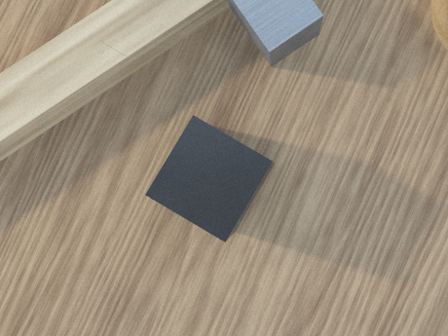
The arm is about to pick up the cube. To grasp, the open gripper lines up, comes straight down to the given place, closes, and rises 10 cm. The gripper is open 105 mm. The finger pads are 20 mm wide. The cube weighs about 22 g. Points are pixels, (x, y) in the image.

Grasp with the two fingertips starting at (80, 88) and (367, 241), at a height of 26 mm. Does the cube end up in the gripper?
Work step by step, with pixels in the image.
Way in: clear.
The fingers overlap it by 3 mm from their tips.
Width at the pads: 29 mm
Once gripped, the pads press on it head-on.
Weight: about 22 g
Center of mass: (215, 177), 6 mm horizontally from the middle of where it's gripped
The pads can hold that.
Answer: Yes
